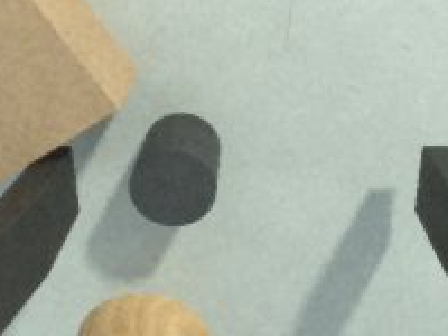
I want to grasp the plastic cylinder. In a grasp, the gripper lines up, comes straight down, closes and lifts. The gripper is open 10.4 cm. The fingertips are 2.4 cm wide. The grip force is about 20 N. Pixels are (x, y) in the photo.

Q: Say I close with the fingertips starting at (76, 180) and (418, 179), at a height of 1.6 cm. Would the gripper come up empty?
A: No
